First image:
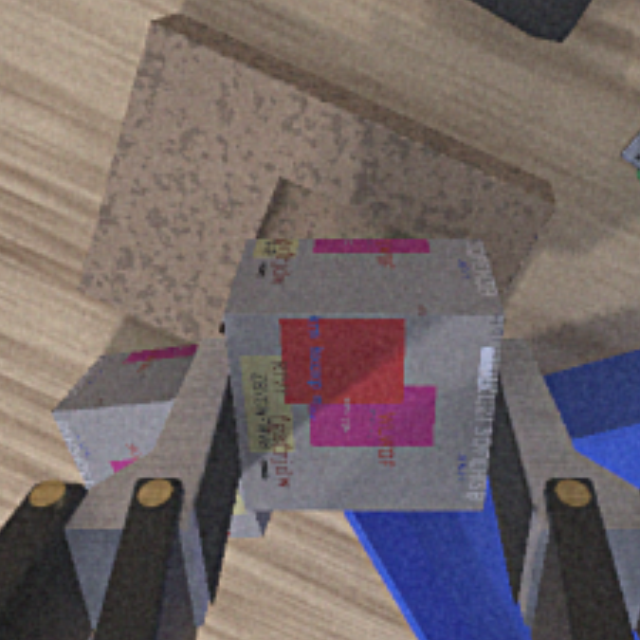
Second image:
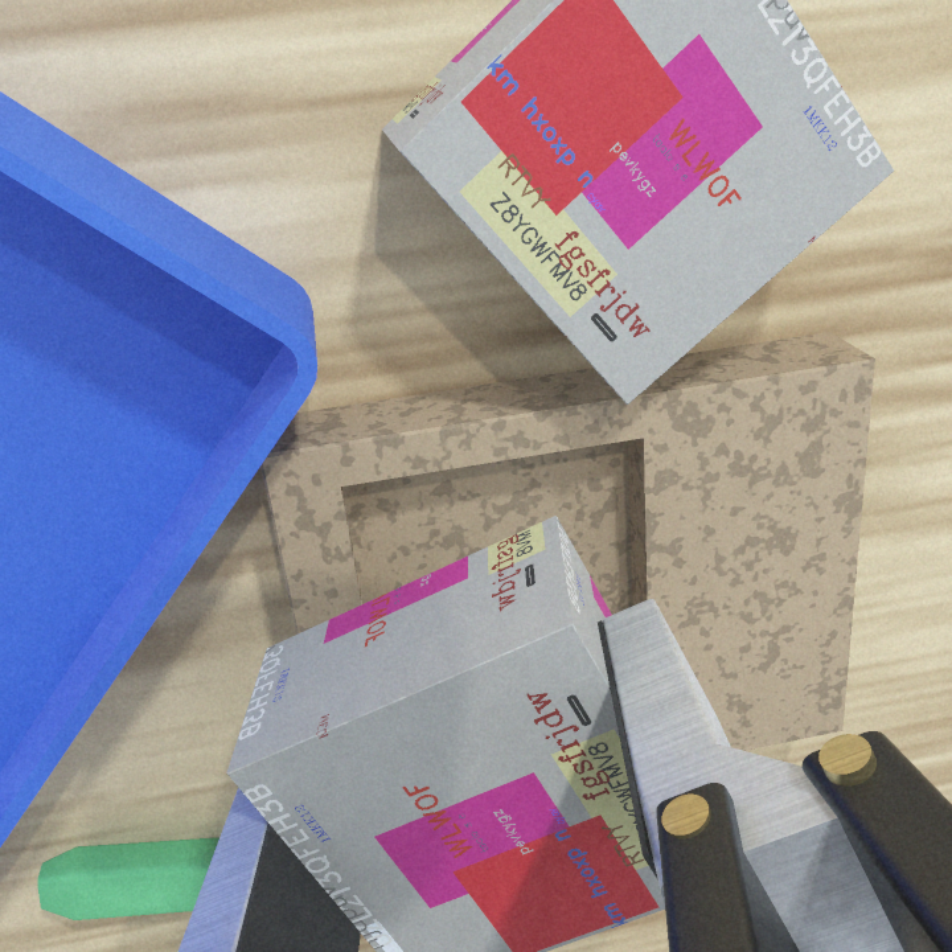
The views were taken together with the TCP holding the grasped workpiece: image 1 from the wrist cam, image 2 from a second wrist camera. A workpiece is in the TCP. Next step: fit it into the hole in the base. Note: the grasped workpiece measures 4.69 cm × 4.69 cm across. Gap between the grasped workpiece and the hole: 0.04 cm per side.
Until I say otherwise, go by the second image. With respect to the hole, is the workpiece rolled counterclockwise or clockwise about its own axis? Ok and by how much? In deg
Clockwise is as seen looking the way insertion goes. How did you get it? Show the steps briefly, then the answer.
Across its leading end, its midline runs from [350, 757] to [626, 640]
Matched to the hole, that would run from [329, 712] to [640, 688]
So it's rolled about 23° counterclockwise
Final answer: counterclockwise, 23 degrees
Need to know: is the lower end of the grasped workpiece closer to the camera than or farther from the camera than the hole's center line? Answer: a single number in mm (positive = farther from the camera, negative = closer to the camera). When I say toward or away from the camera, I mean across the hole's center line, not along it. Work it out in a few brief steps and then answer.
The second image: leading end at [483, 700], hole at [507, 592]
The first image: leading end at [364, 332], hole at [336, 298]
Let g be the gap along the axis, d the offset away from the second image's camera, and s the offset to the right in the second image
s ≈ -8.8 mm
In the second image it looks 13.9 mm out along the axis: 0.56 g + 0.83 d + 0.04 s = 13.9
In the first image it looks 4.7 mm out along the axis: 0.54 g - 0.84 d + 0.09 s = 4.7
Solving: g = 18.0 mm, d = 5.0 mm
Final answer: +5.0
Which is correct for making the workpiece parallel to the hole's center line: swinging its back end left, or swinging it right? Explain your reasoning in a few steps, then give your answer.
Leading end at [483, 700]
20 mm back along its center line: [485, 798]
If it were straight, that would be at [510, 795]
The difference has a component of 25.5 px left
At about 7.59 px/mm, that's 25.5 / 7.59 = 3.4 mm
Its back end leans asin(3.4 / 20) = 10° that way, so its leading end points right
Final answer: right
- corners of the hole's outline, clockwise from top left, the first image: [279, 175], [468, 261], [386, 407], [218, 331]
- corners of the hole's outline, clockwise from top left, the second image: [340, 486], [643, 437], [649, 681], [383, 732]
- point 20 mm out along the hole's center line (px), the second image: [534, 663]
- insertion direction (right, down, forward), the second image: [-0.17, -0.42, 0.89]
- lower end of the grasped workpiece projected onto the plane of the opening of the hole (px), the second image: [464, 633]
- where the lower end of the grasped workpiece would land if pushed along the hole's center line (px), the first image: [375, 291]
